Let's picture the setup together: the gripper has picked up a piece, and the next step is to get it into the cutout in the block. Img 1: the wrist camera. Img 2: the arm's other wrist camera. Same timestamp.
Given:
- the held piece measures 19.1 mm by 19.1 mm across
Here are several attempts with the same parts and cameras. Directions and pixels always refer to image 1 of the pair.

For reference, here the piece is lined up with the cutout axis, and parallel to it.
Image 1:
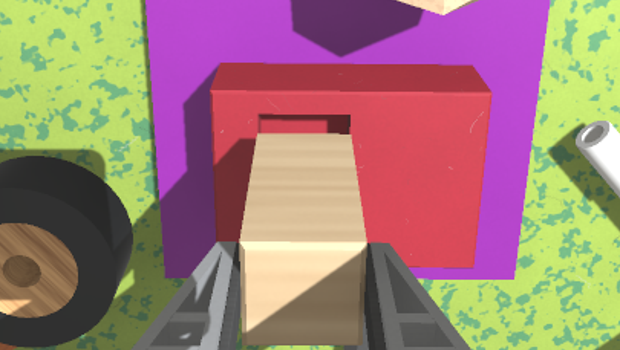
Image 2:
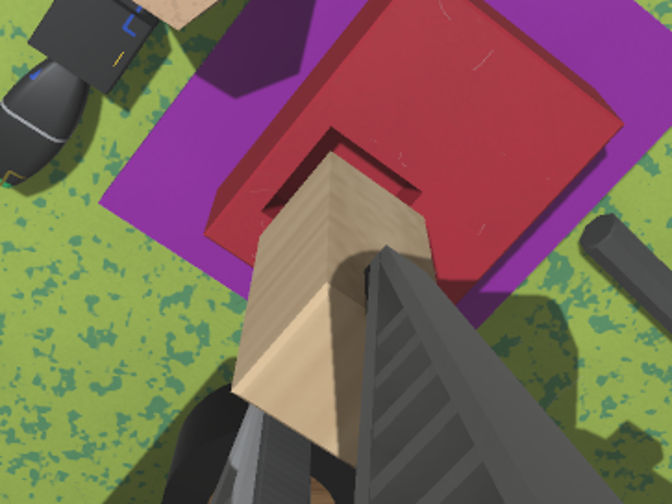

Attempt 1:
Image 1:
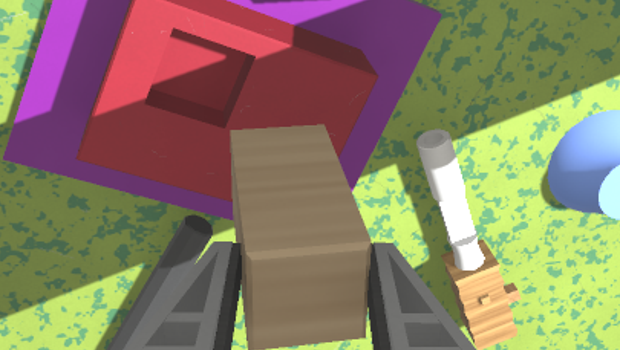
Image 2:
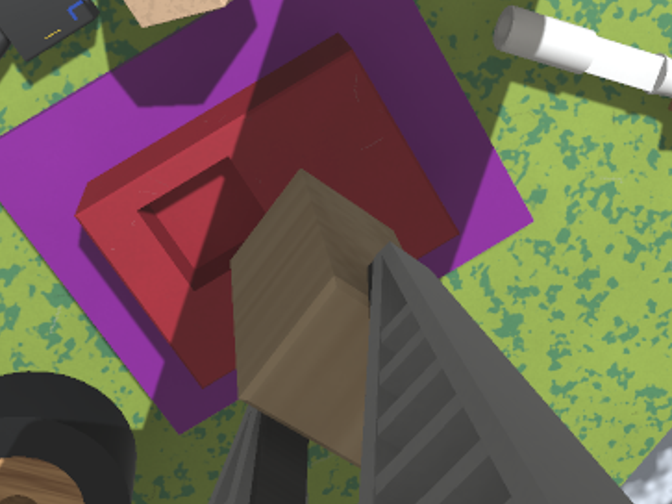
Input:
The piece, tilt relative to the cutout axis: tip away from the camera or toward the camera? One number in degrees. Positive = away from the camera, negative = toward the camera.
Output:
0
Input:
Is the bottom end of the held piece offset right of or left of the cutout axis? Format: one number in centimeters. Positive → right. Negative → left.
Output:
1.39
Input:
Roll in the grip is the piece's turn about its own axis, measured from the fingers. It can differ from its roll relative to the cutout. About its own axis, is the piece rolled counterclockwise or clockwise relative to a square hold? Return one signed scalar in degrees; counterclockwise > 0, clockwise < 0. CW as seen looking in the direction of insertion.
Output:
0

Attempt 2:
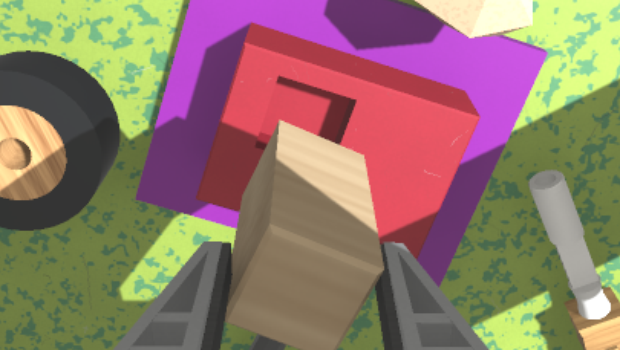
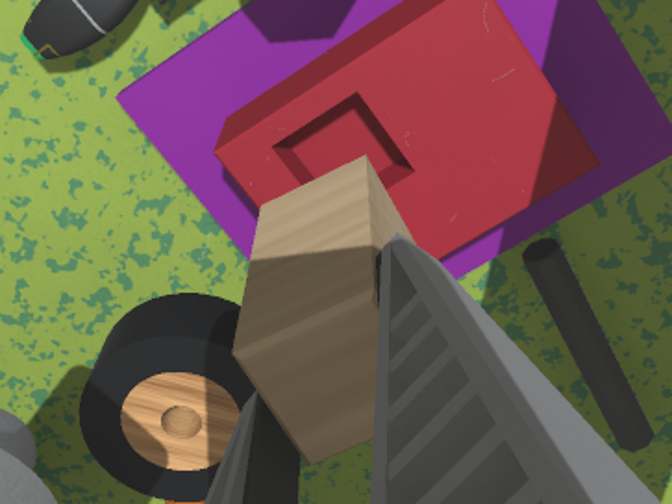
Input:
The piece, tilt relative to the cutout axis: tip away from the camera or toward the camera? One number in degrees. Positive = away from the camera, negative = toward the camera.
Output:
0
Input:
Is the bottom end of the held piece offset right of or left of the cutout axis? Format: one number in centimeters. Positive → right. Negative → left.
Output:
0.00
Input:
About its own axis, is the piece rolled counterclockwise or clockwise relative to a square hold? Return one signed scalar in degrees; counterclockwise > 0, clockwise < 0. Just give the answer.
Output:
-24

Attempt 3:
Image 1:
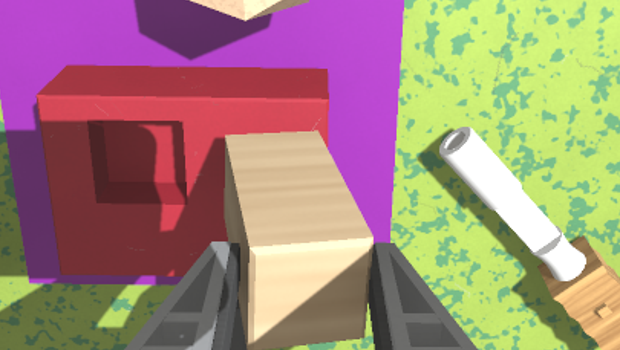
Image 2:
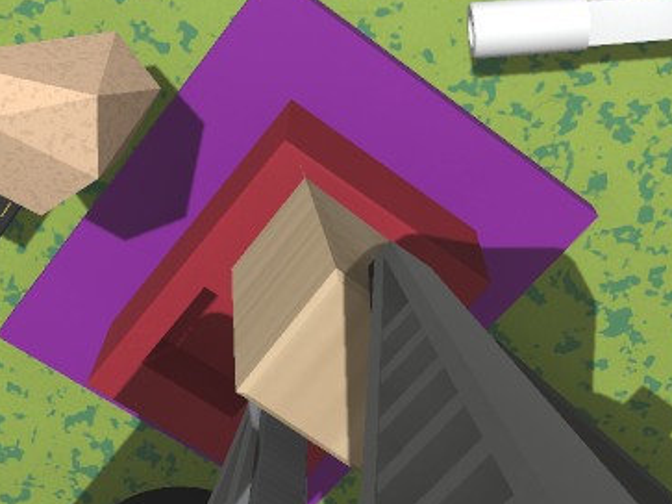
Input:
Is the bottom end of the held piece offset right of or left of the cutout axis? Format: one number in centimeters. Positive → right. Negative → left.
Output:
2.70
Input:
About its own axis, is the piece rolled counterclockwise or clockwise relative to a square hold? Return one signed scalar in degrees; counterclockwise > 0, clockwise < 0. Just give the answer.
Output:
-2

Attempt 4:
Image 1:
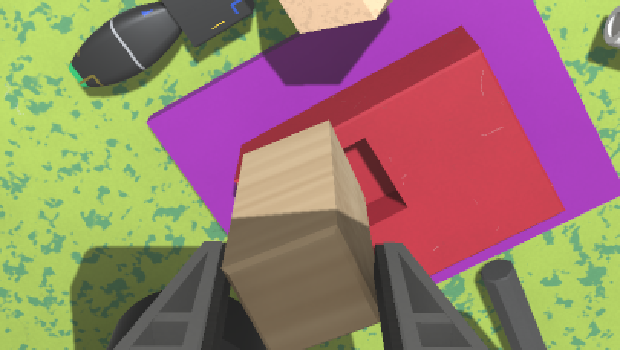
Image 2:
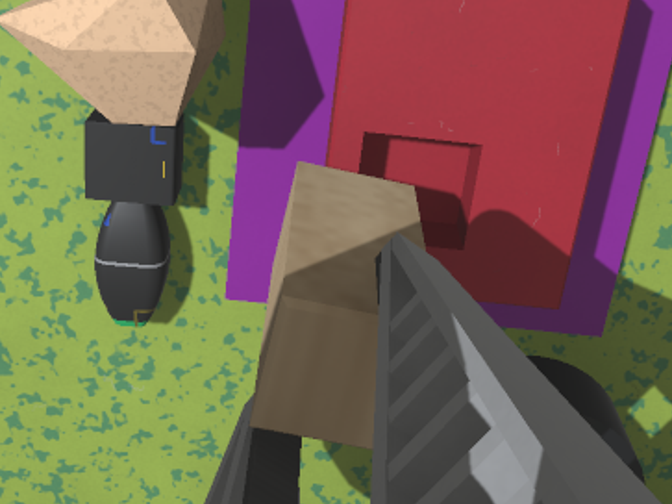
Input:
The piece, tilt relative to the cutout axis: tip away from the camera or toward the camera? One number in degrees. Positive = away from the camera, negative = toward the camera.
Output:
0
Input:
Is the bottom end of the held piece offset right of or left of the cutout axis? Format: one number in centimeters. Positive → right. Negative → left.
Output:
-0.89
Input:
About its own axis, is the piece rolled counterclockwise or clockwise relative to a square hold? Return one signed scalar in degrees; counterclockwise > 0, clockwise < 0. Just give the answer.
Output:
24
